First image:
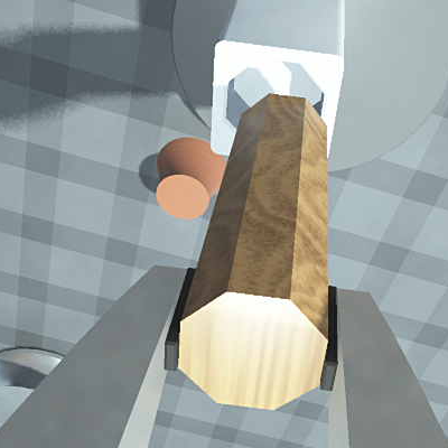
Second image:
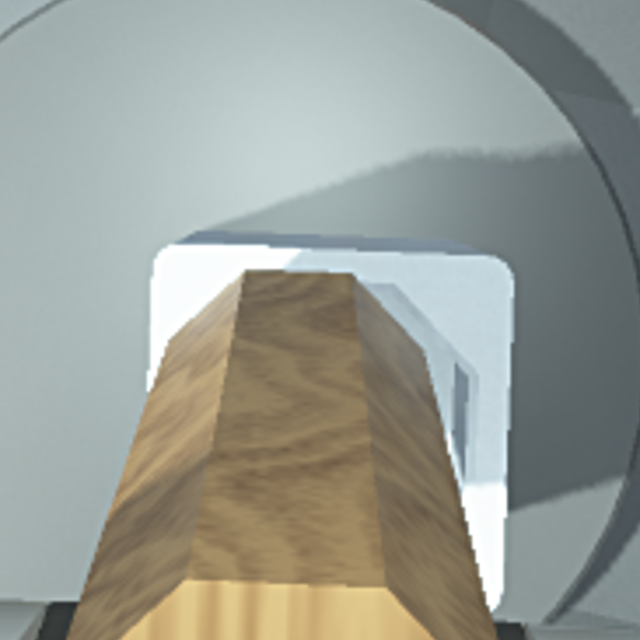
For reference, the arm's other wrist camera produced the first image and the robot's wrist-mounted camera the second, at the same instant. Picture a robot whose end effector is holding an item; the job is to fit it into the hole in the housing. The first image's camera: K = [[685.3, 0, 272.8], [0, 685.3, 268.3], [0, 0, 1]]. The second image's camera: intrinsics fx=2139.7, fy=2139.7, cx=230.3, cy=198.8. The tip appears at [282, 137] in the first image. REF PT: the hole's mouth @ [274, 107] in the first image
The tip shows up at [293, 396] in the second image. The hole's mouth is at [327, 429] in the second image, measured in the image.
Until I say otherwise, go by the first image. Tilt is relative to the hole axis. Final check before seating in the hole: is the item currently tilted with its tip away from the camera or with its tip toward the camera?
It is tilted with its tip 7° away from the camera.

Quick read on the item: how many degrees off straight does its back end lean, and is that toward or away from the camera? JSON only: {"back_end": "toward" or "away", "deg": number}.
{"back_end": "toward", "deg": 7}

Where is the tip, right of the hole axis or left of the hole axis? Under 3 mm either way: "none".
right

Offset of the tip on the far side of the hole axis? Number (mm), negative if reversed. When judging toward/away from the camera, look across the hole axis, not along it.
+4.3
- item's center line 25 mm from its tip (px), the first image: [277, 171]
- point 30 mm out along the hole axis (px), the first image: [265, 157]
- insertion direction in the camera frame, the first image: [0.08, -0.64, 0.76]
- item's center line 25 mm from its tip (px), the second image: [291, 458]
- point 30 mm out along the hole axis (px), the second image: [331, 468]
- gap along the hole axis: 9.8 mm
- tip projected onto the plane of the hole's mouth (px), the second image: [293, 387]
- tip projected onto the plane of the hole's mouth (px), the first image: [284, 121]

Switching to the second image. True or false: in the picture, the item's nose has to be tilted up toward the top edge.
False
